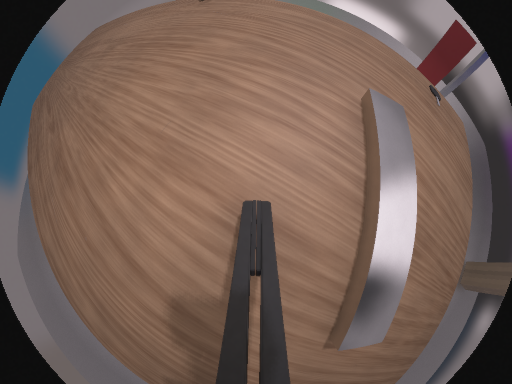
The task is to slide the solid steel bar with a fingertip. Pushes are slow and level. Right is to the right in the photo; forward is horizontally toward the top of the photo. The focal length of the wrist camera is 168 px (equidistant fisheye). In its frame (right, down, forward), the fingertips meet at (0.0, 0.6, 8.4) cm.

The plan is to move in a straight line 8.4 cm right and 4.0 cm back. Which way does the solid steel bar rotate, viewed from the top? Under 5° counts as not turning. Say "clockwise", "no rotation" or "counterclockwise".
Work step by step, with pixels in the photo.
The push goes from (256, 204) to (389, 263).
In the photo, it goes mostly right.
The center of mass is at (392, 210).
The push's line passes below the center of mass.
Pushing right, below the center of mass, turns it counterclockwise.
Answer: counterclockwise
